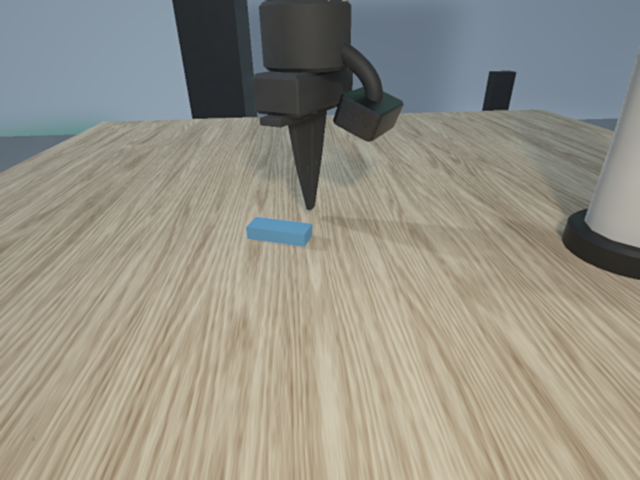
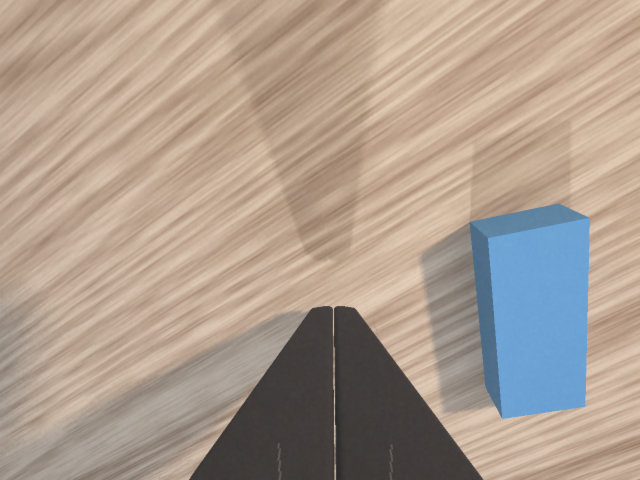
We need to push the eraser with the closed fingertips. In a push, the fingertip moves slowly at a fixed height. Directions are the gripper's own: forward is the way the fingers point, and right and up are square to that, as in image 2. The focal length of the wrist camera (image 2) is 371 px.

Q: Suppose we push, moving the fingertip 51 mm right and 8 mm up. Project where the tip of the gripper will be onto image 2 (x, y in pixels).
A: [543, 283]

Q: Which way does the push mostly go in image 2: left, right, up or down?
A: right

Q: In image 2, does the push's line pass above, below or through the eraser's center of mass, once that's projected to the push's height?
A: Above it

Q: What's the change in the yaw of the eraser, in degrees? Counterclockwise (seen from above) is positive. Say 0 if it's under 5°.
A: -34
